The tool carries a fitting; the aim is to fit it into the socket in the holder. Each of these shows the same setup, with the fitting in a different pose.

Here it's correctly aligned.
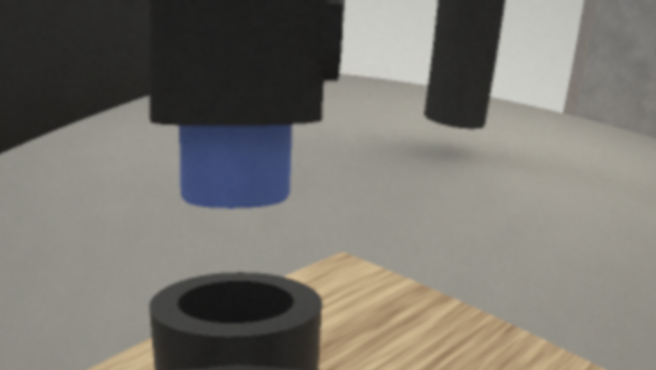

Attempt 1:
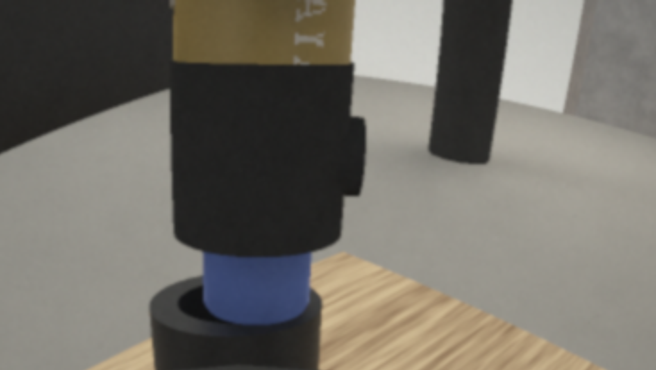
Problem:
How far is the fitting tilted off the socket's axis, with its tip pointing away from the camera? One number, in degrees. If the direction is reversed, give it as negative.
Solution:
4

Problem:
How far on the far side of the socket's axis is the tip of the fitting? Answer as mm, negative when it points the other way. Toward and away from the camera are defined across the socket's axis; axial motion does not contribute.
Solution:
-2.6

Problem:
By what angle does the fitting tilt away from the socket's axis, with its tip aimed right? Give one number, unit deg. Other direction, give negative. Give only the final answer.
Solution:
0
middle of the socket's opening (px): (235, 300)
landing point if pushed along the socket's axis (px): (256, 305)
